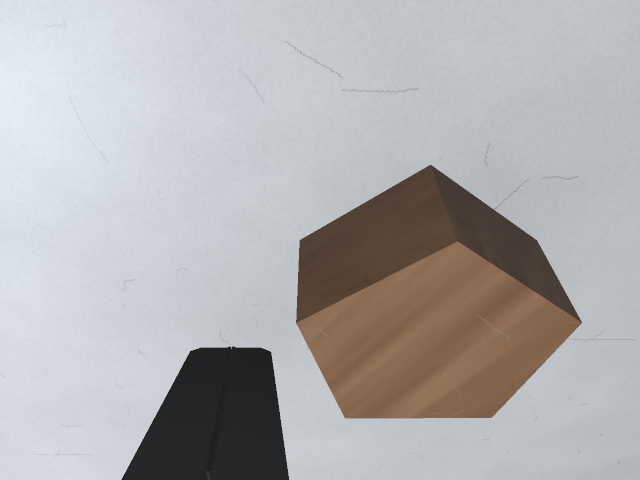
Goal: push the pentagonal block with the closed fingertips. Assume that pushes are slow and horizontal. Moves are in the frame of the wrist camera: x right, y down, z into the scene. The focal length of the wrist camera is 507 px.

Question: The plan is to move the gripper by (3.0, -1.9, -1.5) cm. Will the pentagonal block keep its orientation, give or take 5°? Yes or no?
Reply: No
